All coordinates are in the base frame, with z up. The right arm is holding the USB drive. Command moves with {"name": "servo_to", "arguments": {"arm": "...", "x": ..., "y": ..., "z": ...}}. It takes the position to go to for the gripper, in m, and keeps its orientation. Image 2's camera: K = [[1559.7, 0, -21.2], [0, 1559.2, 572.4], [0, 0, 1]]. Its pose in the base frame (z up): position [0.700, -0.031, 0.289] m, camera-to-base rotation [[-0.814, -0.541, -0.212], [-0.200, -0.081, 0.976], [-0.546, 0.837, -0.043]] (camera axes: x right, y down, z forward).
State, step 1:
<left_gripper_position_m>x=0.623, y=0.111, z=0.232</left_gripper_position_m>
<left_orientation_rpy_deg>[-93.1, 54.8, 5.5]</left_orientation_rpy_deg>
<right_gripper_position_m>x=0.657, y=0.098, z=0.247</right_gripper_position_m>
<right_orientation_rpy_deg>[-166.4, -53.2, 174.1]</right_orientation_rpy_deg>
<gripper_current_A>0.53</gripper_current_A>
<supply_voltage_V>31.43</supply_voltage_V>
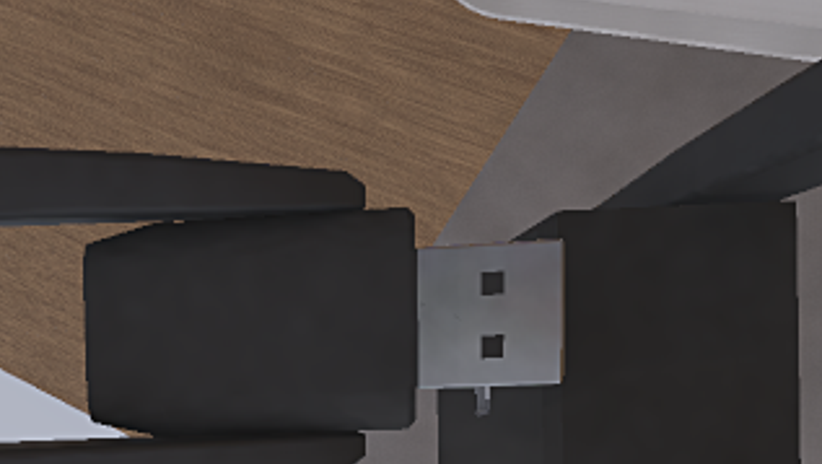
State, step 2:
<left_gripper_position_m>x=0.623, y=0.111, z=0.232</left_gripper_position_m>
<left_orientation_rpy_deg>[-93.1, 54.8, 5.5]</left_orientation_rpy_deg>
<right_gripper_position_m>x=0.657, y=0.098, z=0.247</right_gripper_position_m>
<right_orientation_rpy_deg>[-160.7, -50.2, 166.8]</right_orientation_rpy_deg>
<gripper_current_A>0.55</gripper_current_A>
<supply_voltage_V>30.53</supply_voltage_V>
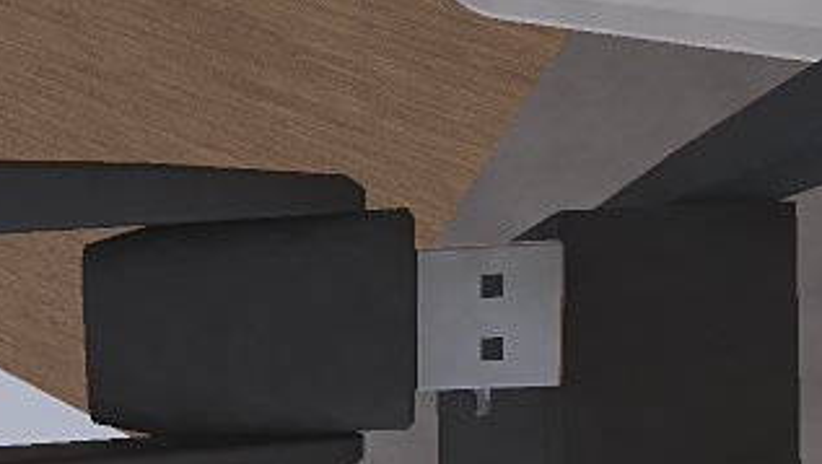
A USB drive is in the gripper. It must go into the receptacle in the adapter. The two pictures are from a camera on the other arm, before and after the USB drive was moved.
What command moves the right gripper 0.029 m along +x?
{"name": "servo_to", "arguments": {"arm": "right", "x": 0.686, "y": 0.098, "z": 0.247}}
